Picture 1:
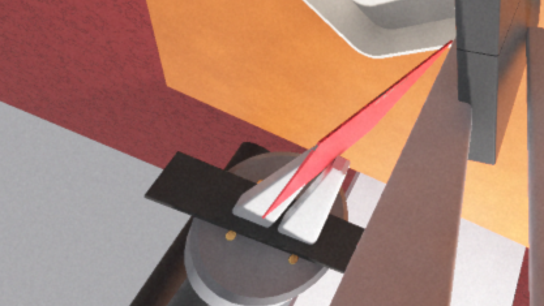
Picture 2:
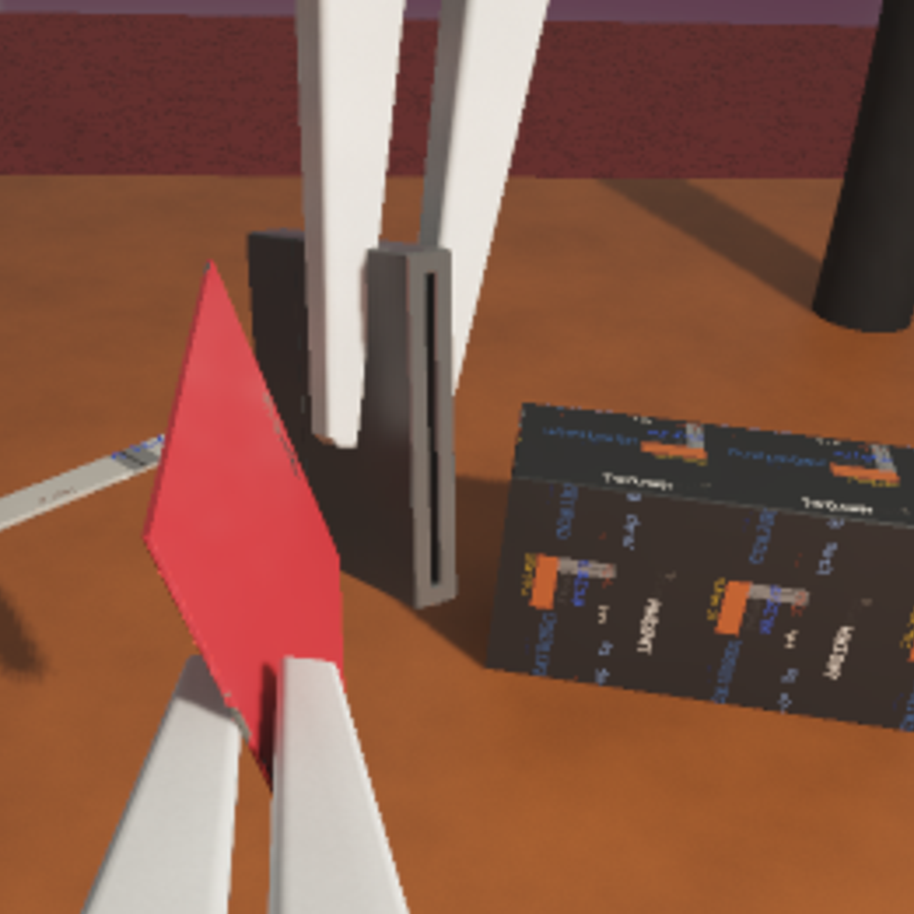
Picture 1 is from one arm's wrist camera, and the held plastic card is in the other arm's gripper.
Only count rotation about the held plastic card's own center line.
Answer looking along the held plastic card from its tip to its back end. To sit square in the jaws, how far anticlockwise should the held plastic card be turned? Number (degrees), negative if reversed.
+25
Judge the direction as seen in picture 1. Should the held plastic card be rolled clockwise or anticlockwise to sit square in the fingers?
Anticlockwise
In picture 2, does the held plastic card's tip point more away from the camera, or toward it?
Away
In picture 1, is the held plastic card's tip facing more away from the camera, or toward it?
Toward
